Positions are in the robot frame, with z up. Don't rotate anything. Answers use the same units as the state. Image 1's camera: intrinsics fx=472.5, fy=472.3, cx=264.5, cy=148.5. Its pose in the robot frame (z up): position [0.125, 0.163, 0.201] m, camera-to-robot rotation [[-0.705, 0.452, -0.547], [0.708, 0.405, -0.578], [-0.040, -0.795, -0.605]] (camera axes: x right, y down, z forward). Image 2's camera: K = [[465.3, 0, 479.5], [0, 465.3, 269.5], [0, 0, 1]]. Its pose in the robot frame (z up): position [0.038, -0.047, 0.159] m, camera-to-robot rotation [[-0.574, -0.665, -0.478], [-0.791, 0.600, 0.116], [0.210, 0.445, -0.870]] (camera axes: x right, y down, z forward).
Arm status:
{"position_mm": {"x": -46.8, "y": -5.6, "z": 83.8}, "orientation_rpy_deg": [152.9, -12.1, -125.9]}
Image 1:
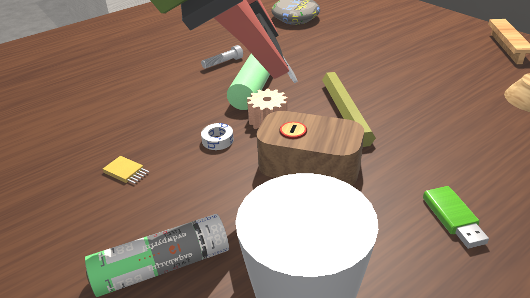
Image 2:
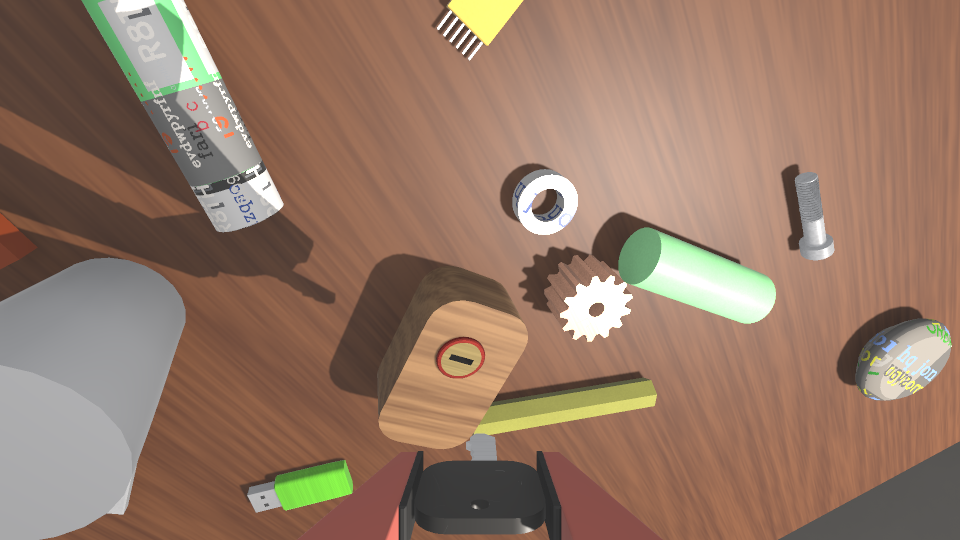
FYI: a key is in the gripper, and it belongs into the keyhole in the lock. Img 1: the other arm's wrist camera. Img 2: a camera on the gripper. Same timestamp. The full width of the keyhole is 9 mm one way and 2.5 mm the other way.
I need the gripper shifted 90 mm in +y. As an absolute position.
{"x": -46.8, "y": 84.4, "z": 83.8}
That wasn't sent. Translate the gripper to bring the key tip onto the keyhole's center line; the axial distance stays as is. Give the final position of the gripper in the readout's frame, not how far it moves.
{"x": -46.0, "y": -7.0, "z": 83.8}
